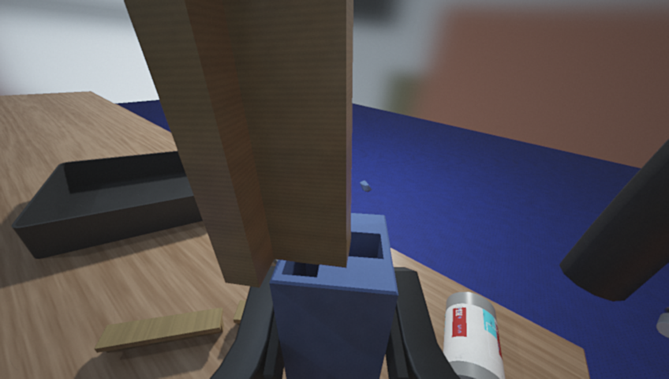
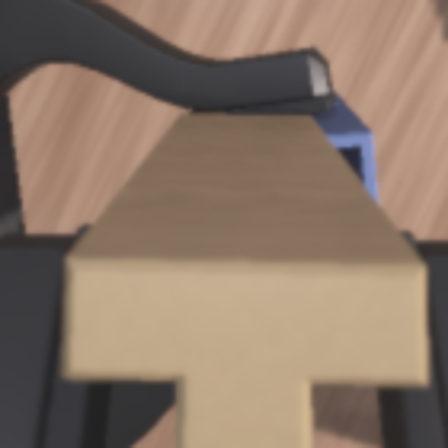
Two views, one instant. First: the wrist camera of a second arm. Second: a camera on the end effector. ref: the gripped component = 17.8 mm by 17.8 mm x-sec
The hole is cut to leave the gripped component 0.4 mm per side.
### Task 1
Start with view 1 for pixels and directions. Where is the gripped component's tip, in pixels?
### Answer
[298, 249]
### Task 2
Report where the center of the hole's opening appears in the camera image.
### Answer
[337, 242]
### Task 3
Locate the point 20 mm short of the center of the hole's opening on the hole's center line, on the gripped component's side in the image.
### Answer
[339, 153]
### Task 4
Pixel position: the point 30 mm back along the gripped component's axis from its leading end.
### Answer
[274, 59]
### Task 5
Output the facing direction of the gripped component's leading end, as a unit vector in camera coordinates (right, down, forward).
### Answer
[0.04, 0.88, 0.48]
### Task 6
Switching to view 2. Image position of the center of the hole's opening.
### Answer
[300, 219]
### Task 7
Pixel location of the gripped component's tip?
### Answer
[245, 181]
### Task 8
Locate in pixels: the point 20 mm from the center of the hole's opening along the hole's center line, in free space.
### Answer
[309, 258]
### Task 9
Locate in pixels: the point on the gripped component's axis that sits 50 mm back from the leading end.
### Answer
[244, 272]
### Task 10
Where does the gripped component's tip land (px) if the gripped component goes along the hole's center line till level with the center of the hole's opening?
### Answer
[245, 175]
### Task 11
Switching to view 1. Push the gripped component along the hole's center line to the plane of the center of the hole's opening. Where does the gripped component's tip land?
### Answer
[300, 266]
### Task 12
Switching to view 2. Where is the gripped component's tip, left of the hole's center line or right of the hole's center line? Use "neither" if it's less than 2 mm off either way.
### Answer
Left
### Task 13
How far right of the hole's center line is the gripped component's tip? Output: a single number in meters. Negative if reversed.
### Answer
-0.0076
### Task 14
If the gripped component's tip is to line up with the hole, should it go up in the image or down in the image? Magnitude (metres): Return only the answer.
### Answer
Down, 0.0058 m
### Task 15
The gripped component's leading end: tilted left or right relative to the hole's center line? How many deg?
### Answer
0 degrees
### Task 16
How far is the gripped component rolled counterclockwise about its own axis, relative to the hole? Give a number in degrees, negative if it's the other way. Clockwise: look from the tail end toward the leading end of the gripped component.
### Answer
-5
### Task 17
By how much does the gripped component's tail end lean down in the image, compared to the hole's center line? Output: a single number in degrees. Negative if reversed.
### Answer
-2
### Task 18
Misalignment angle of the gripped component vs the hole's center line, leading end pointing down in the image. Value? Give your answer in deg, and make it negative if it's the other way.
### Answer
2
